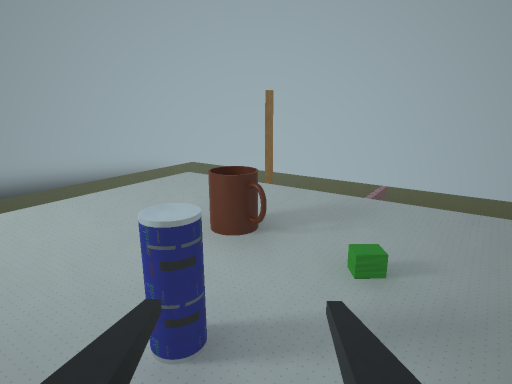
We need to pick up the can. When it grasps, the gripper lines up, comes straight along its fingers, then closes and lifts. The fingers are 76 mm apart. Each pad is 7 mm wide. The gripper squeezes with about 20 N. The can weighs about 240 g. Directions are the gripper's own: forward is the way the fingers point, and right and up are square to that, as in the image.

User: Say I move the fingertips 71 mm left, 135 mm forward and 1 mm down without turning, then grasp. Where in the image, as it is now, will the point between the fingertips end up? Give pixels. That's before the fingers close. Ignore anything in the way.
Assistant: [170, 214]

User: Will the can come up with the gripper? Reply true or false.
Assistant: true
